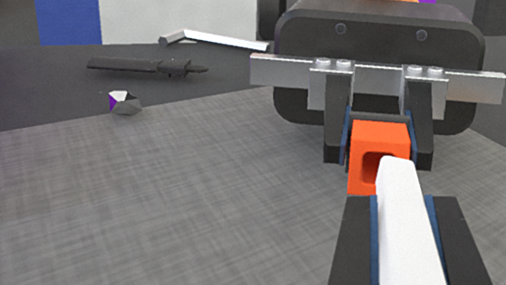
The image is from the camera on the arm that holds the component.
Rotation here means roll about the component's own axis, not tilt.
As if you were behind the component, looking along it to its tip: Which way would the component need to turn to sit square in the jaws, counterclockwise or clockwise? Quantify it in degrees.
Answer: counterclockwise, 12.0 degrees
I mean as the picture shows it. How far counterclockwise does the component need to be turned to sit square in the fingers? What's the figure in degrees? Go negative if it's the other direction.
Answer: 12.0
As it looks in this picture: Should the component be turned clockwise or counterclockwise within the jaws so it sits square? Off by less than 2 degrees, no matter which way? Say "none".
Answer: counterclockwise
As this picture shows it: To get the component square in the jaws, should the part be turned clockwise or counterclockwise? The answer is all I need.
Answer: counterclockwise
